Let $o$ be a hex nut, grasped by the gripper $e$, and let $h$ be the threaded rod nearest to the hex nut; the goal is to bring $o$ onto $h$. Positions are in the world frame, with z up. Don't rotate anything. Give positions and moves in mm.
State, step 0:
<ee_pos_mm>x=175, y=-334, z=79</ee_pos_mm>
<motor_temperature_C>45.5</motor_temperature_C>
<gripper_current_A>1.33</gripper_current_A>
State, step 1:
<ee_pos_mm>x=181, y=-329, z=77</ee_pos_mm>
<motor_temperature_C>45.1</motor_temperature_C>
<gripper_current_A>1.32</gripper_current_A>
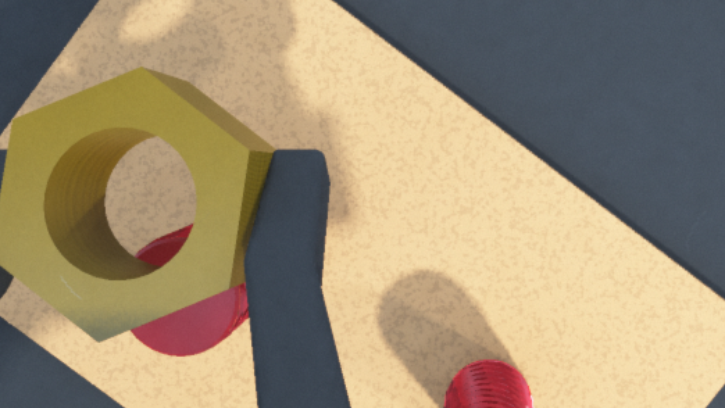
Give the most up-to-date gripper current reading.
1.32 A

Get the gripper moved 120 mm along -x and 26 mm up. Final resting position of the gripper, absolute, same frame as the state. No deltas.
x=61, y=-329, z=103

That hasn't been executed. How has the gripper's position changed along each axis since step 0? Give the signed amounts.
x=6, y=5, z=-2

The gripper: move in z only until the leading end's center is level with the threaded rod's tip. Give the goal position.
x=181, y=-329, z=74
